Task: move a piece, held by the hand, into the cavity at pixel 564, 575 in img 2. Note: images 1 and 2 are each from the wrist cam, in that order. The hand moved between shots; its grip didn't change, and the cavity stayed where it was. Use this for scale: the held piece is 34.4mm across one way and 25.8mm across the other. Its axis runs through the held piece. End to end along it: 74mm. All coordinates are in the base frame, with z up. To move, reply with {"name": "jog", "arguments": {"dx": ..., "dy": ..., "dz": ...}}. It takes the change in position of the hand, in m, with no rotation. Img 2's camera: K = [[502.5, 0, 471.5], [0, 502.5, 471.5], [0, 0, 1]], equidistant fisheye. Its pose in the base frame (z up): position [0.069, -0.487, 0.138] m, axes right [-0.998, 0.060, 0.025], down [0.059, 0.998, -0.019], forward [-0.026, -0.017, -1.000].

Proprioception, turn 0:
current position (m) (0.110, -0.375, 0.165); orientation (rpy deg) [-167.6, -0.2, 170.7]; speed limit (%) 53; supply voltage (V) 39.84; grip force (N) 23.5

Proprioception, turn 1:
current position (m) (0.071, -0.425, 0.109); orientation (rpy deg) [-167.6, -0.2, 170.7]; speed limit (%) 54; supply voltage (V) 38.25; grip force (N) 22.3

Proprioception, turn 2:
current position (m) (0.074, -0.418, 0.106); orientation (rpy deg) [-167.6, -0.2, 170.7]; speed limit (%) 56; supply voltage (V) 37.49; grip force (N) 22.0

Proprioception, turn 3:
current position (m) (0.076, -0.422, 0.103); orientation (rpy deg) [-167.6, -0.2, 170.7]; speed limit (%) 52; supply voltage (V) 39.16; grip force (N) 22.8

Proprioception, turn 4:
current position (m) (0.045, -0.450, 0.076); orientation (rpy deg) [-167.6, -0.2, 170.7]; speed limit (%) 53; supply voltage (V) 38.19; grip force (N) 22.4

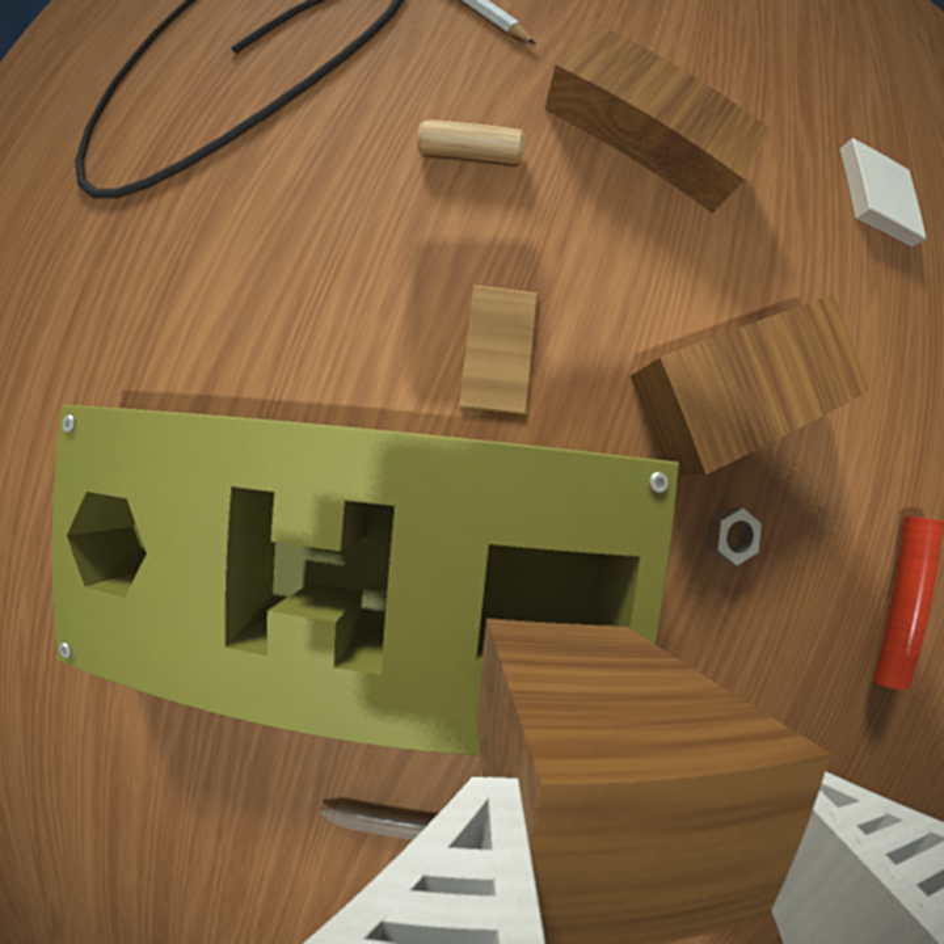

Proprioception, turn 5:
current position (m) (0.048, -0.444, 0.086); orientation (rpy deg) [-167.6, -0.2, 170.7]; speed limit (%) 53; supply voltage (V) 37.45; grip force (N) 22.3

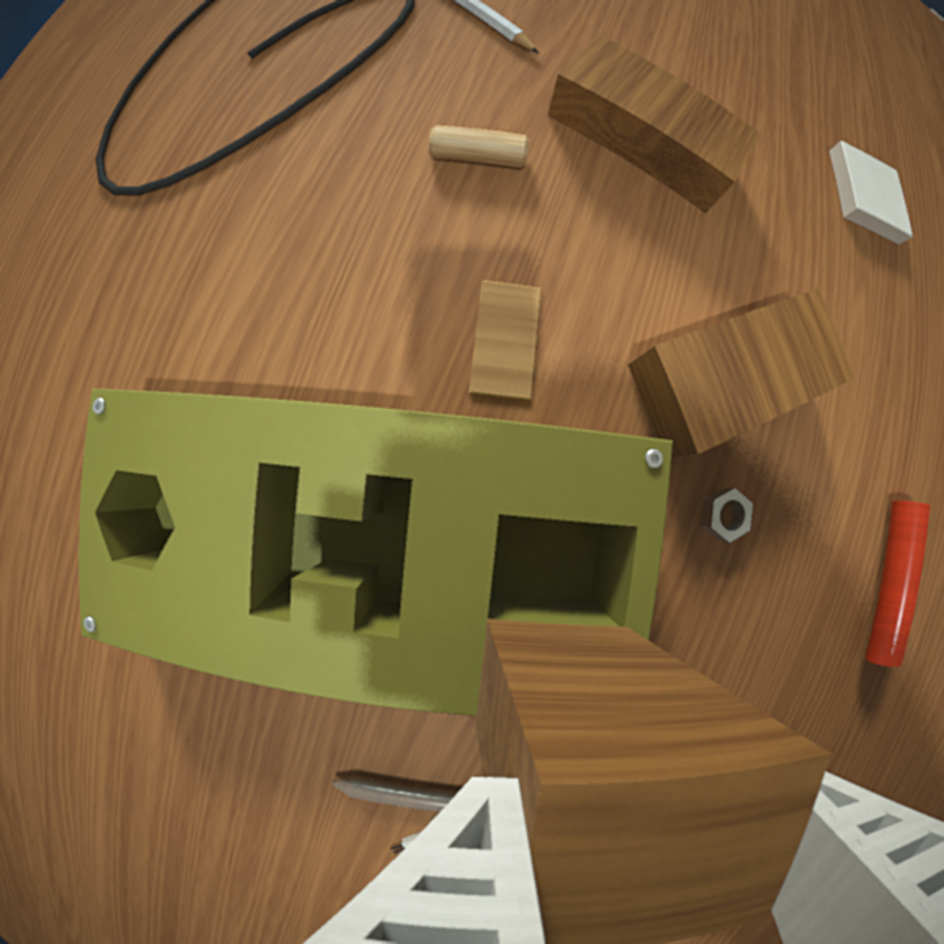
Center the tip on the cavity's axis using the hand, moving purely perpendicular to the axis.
{"name": "jog", "arguments": {"dx": -0.006, "dy": -0.022, "dz": 0.000}}
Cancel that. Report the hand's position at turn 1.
(0.071, -0.425, 0.109)
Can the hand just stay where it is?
{"name": "jog", "arguments": {"dx": 0.000, "dy": 0.000, "dz": 0.000}}
